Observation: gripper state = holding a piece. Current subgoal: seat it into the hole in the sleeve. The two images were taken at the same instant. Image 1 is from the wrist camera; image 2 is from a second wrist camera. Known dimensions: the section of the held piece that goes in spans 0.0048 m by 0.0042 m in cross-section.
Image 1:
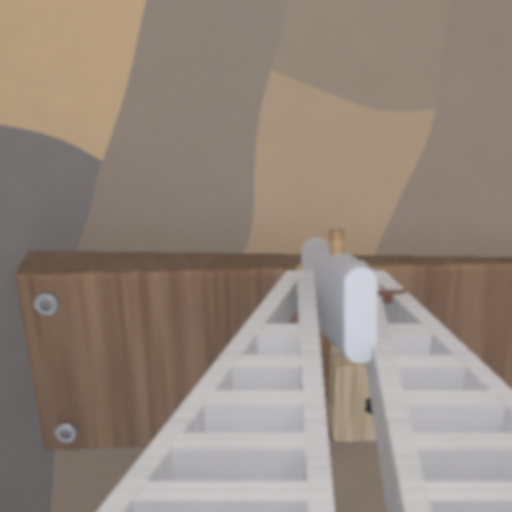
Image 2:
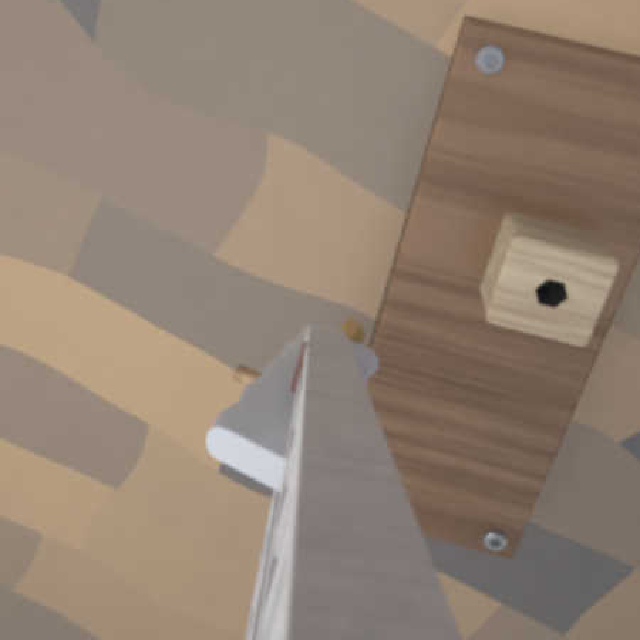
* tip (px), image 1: (308, 272)
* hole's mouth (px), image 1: (377, 405)
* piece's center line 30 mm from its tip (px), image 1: (350, 307)
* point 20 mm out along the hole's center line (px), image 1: (397, 471)
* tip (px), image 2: (352, 331)
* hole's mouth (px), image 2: (551, 293)
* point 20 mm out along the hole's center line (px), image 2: (583, 373)
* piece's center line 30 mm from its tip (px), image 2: (273, 432)
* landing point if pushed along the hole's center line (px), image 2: (354, 320)
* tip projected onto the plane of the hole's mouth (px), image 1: (306, 264)
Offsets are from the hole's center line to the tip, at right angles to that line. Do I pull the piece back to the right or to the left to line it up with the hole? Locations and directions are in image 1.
right
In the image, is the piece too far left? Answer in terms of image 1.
Yes
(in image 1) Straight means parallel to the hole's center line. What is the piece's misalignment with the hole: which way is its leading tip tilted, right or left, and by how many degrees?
Left, 9 degrees
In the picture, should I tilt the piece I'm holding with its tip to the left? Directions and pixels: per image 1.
No
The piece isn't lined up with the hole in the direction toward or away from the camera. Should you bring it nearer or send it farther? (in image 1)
Farther
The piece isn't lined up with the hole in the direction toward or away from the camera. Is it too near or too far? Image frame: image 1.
Too near
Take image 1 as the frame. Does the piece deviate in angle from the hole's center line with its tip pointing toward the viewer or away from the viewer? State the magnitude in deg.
away, 13 degrees
